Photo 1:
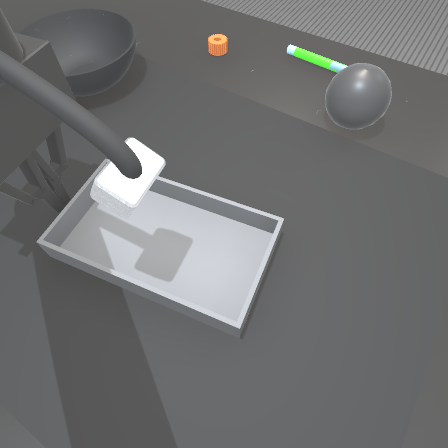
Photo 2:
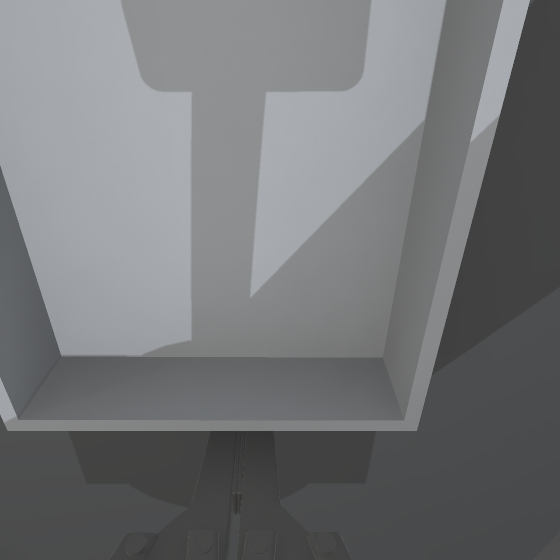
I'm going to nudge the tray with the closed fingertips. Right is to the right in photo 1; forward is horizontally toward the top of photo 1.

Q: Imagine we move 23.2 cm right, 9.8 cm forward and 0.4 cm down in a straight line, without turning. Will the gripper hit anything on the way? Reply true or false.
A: true
